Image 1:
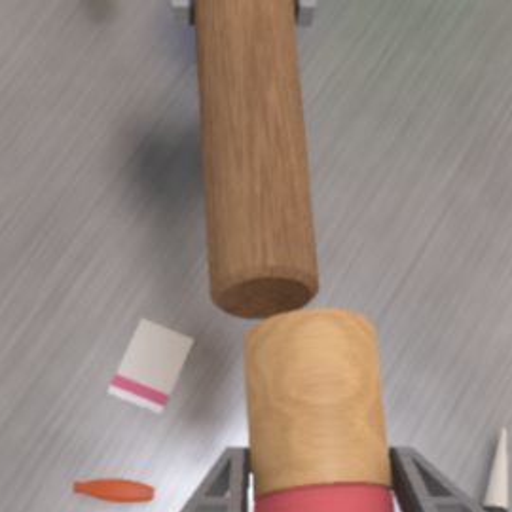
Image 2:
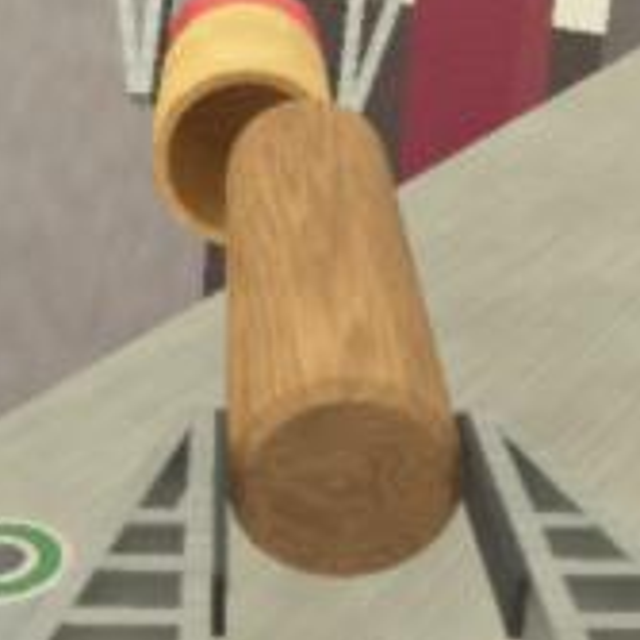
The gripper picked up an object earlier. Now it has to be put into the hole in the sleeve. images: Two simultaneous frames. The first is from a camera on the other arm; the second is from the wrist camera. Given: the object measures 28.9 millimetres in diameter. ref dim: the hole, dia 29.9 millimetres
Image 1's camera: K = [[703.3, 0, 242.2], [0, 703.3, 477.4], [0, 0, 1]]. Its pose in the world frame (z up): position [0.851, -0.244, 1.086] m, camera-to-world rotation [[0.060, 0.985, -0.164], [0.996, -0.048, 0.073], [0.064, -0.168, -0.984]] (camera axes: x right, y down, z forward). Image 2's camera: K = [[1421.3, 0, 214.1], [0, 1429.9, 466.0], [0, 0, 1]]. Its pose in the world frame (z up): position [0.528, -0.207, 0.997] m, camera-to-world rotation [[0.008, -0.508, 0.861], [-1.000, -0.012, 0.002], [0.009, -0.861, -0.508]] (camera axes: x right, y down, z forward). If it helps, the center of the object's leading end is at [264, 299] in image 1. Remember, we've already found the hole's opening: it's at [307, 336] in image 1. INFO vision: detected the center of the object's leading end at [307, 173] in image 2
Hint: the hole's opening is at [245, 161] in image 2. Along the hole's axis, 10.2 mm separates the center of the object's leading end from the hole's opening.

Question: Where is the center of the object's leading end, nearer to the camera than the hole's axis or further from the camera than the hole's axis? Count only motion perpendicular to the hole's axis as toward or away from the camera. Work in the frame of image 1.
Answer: nearer
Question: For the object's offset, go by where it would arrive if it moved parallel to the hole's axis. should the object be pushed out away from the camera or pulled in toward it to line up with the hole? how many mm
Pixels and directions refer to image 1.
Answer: pushed out away from the camera, 3.3 mm
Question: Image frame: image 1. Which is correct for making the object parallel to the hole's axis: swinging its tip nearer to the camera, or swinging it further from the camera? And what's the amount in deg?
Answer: 0°
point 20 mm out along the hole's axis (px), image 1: [301, 267]
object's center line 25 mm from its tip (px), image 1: [258, 214]
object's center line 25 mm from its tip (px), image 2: [314, 230]
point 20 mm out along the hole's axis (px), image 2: [247, 203]
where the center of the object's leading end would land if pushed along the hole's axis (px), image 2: [304, 153]
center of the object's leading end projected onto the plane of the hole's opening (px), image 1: [267, 335]
